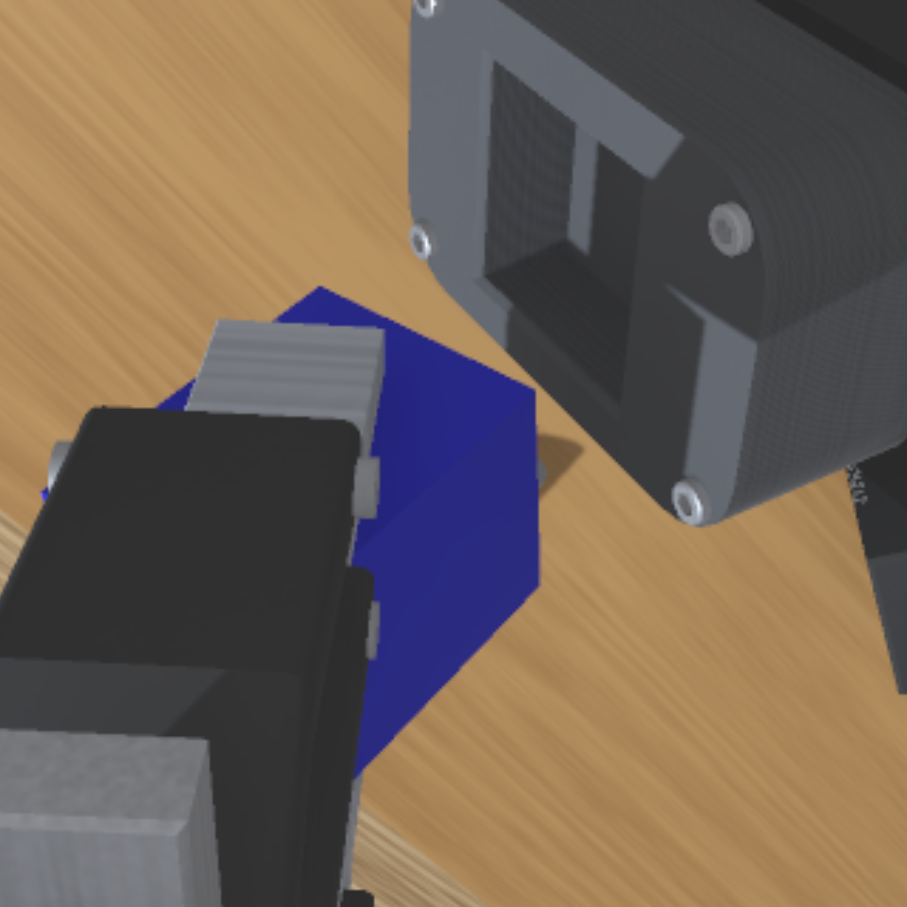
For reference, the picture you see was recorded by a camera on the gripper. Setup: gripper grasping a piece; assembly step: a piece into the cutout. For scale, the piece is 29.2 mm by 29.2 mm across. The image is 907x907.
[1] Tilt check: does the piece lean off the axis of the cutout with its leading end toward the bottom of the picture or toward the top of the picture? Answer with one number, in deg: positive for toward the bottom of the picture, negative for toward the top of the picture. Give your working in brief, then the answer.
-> Leading end at [431, 437]
10 mm back along its center line: [371, 490]
If it were straight, that would be at [349, 466]
The difference has a component of 28.7 px toward the bottom of the picture
At about 9.42 px/mm, that's 28.7 / 9.42 = 3.0 mm
Its back end leans asin(3.0 / 10) = 17° that way, so its leading end points toward the top of the picture
So: -17
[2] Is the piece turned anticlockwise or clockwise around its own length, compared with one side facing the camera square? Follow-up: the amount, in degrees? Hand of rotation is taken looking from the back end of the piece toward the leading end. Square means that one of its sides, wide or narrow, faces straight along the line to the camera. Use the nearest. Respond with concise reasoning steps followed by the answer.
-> Across its leading end, its midline runs from [332, 386] to [538, 492]
Square to the camera, that would run from [344, 337] to [519, 537]
So it's rolled about 36° anticlockwise
So: Anticlockwise, 36 degrees
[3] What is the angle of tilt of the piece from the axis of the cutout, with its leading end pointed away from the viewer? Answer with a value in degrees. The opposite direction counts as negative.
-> 12
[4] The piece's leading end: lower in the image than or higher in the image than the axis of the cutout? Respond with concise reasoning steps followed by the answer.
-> Leading end at [431, 437], cutout at [549, 233]
Gap along the axis ≈ 21.5 mm
Pushed straight in, it lands at [593, 379]
Its miss has a component of 152.0 px toward the bottom of the picture
Scale that way ≈ 8.61 px/mm
Offset = 152.0 / 8.61 = 17.7 mm
So: Lower
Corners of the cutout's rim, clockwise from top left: [485, 60], [638, 180], [614, 410], [476, 277]
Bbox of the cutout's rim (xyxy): [476, 60, 638, 410]
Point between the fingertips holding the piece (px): [305, 482]
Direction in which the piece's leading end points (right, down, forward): [0.58, -0.50, 0.64]
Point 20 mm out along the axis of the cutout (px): [397, 279]
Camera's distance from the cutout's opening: 19.0 cm
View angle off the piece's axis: 58 degrees
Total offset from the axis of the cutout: 17.7 mm
